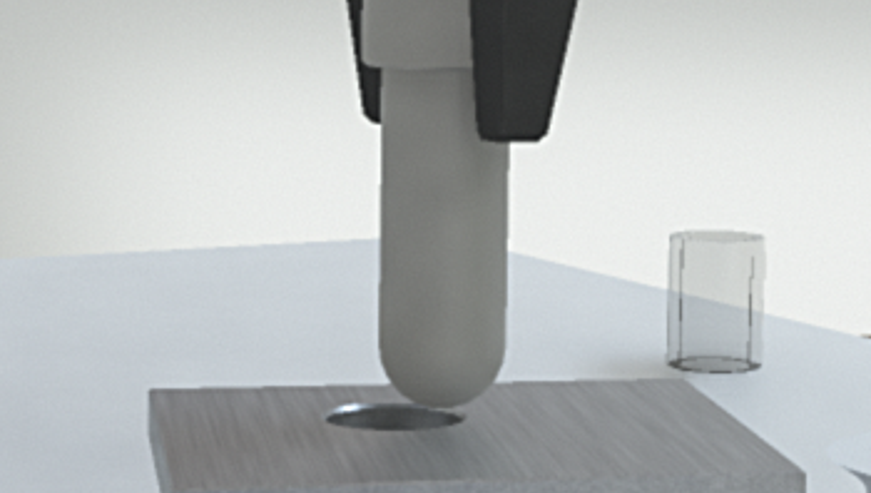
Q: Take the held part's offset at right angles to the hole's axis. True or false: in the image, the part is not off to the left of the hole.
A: True
